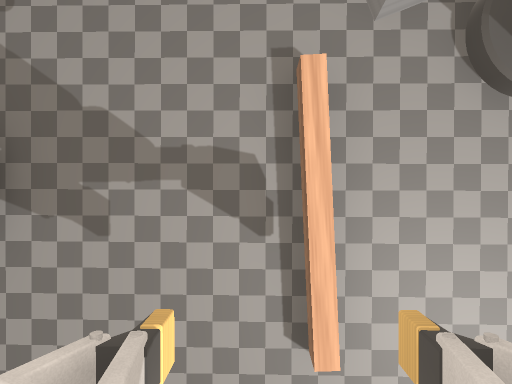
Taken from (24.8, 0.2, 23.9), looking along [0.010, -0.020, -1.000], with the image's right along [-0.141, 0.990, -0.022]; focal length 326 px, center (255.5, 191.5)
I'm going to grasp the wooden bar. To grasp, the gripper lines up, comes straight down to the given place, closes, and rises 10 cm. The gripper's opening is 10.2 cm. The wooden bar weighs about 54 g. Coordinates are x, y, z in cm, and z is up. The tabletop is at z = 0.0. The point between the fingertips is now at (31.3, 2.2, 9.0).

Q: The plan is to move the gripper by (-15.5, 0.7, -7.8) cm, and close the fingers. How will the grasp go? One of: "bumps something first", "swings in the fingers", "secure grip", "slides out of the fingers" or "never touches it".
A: secure grip

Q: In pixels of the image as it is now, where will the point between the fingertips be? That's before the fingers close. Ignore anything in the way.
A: (320, 67)
